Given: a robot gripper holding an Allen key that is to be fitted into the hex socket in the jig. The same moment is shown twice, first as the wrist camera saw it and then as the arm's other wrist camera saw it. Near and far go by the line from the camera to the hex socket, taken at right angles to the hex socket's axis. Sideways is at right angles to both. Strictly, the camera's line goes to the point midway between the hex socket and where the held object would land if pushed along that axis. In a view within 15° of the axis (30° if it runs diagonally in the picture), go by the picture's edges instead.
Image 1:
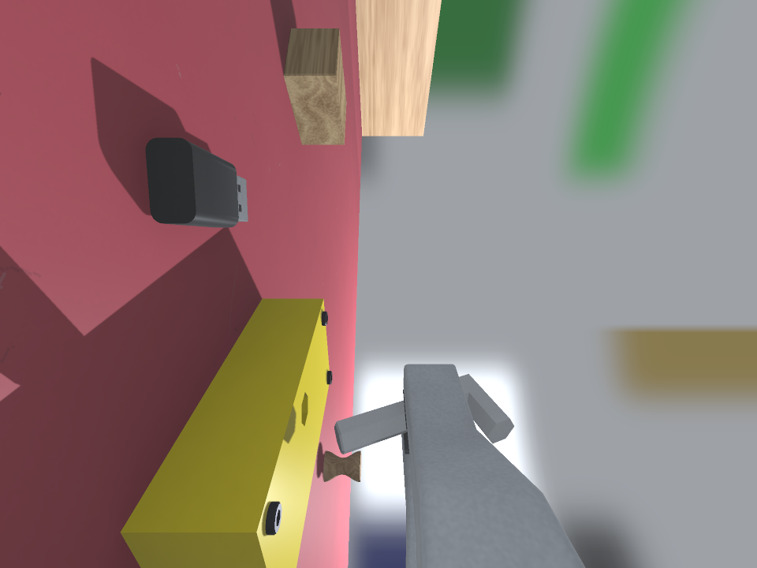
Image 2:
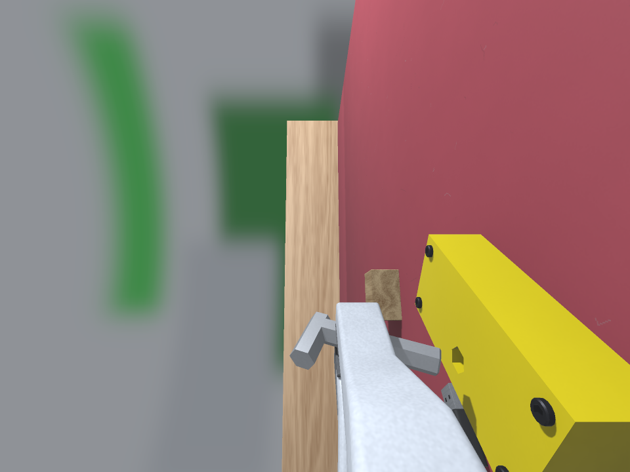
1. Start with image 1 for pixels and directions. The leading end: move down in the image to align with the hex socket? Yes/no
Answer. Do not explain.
no
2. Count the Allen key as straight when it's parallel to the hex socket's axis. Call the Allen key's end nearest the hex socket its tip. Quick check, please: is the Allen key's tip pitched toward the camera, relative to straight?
Yes
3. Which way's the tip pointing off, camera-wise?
Toward the camera.
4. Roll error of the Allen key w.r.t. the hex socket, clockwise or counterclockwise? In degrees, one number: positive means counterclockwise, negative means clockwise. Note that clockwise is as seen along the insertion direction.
0
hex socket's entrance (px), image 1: (304, 409)
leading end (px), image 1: (337, 438)
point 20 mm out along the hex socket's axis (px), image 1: (375, 409)
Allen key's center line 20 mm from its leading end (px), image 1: (403, 416)
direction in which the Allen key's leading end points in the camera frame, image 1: [-0.93, 0.18, -0.32]
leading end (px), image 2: (439, 362)
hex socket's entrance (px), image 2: (457, 360)
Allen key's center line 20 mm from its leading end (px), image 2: (378, 345)
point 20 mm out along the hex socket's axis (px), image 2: (401, 360)
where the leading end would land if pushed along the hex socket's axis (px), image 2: (468, 362)
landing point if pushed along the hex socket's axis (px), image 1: (302, 438)
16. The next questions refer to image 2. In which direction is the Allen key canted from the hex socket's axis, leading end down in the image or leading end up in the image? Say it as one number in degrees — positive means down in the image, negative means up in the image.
+16
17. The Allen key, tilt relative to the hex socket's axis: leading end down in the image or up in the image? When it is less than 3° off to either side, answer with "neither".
down
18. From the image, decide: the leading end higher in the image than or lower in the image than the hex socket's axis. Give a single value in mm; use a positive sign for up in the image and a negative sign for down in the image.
-0.8
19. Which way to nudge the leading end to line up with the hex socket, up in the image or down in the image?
up
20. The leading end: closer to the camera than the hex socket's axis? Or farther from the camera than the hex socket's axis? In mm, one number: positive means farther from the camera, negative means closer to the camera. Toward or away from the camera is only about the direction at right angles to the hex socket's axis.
-7.7
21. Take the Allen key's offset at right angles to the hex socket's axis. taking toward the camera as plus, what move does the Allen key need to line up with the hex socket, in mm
-7.7 mm
